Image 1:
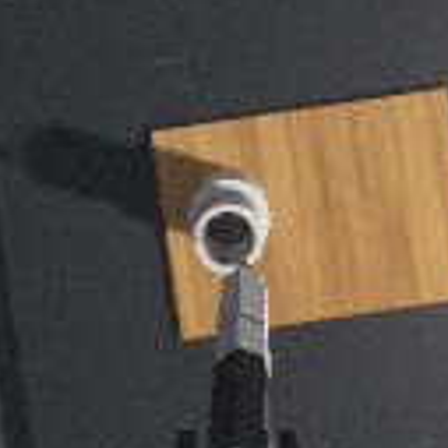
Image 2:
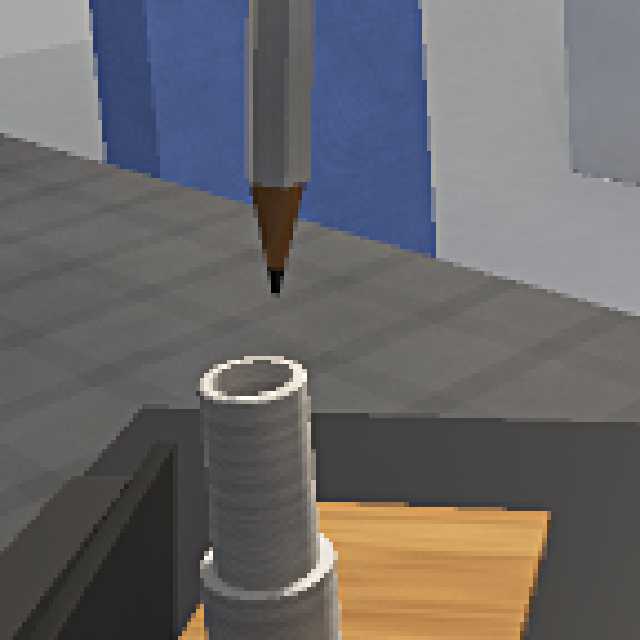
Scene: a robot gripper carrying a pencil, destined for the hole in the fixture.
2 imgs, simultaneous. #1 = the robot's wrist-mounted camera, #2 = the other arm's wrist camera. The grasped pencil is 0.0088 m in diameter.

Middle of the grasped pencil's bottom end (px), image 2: (275, 294)
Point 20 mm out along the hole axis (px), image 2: (239, 234)
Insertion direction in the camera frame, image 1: [0.00, -0.02, 1.00]
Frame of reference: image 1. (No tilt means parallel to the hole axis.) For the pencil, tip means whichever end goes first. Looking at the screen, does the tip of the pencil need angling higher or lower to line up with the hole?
Lower
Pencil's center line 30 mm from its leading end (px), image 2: (279, 77)
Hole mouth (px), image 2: (252, 378)
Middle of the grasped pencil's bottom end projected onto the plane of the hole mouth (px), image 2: (281, 369)
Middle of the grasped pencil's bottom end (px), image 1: (244, 262)
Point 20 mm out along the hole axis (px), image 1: (227, 256)
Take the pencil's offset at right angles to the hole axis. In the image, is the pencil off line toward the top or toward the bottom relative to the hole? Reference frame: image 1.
Toward the bottom
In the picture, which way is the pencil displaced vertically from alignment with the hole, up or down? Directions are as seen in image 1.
Down
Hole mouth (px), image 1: (228, 239)
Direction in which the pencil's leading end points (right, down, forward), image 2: [-0.04, 0.98, 0.22]
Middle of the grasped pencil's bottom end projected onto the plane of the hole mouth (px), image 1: (244, 252)
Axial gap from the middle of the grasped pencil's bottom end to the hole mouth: 10.7 mm
